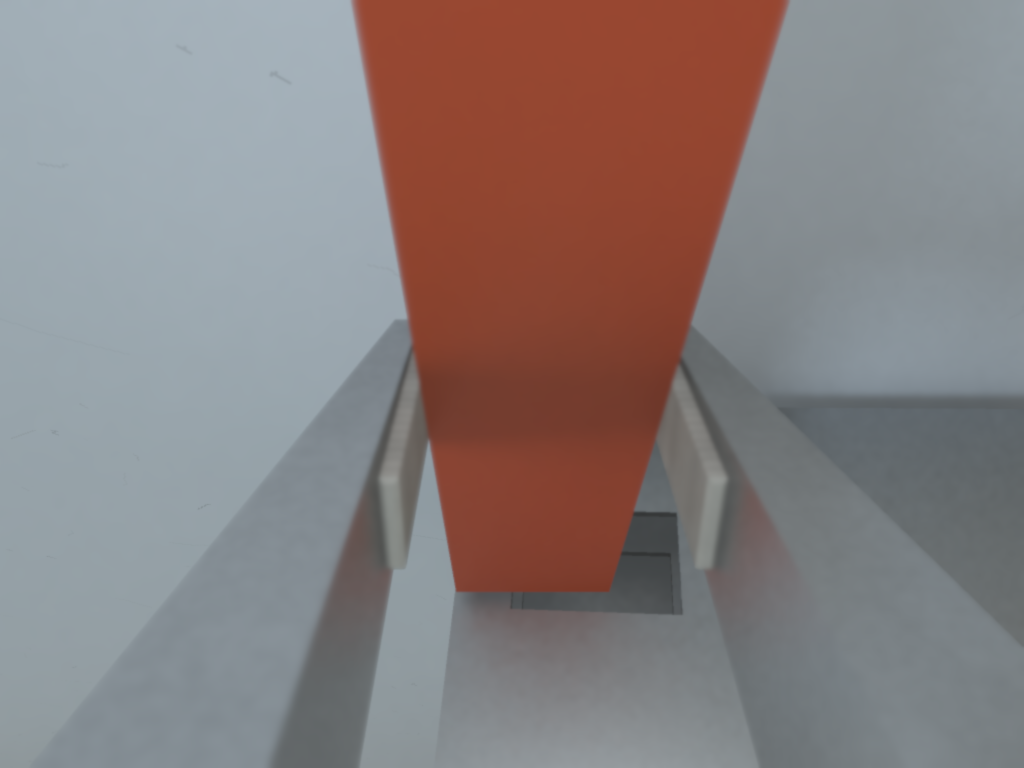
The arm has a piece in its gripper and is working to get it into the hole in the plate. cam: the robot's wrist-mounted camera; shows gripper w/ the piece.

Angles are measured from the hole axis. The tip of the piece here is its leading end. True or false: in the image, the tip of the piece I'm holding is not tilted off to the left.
False
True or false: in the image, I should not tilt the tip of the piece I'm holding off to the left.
True
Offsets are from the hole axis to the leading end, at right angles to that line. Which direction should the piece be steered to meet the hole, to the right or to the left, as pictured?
It should be steered to the right.
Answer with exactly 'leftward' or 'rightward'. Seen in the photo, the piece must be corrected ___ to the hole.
rightward
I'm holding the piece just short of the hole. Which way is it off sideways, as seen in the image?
Left.
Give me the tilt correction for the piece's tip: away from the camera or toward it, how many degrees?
Toward the camera, 3°
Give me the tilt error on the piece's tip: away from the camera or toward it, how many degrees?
Away from the camera, 3°
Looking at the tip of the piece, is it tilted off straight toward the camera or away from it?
Away
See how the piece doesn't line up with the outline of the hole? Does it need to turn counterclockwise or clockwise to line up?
clockwise
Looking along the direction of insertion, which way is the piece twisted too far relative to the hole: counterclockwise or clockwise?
counterclockwise
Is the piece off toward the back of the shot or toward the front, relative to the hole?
Toward the back
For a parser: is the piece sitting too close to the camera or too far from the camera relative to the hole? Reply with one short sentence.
It is too far from the camera.
